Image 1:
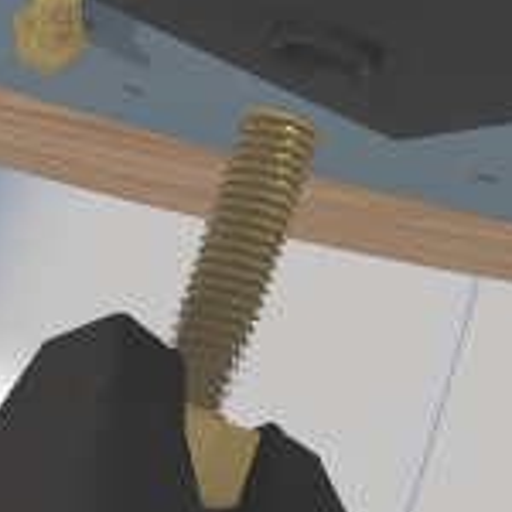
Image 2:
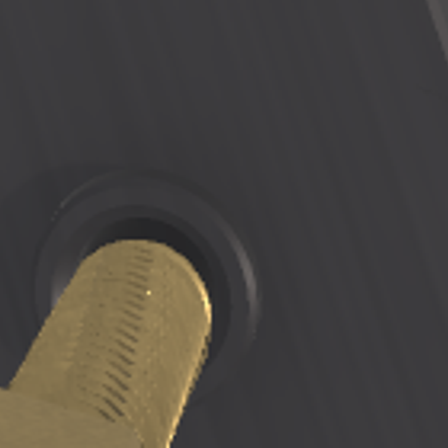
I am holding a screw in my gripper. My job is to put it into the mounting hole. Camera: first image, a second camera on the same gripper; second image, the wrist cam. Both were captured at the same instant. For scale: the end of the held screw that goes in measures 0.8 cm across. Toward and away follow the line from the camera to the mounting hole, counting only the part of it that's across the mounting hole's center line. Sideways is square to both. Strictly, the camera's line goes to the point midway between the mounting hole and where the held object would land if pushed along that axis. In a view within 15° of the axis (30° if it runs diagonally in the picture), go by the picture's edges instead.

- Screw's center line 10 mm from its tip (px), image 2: (106, 382)
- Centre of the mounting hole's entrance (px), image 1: (319, 64)
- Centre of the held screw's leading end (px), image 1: (282, 121)
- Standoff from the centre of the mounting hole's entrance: 6.5 mm
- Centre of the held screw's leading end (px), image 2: (140, 312)
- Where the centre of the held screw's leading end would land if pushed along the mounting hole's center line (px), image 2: (159, 273)
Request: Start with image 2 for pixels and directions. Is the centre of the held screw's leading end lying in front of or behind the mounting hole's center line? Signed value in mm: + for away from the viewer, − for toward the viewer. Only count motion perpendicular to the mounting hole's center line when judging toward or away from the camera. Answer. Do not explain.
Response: -1.8
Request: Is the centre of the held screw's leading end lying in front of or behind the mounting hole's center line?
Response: In front
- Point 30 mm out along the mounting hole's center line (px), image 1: (224, 357)
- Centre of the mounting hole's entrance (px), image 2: (141, 298)
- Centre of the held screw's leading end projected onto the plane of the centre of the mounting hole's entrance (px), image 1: (301, 60)
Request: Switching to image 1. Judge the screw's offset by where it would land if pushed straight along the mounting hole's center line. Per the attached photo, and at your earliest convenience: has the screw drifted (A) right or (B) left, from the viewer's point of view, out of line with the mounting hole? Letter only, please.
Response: B
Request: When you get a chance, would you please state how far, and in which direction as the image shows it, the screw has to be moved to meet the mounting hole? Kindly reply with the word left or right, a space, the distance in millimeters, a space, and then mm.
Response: right 1.8 mm
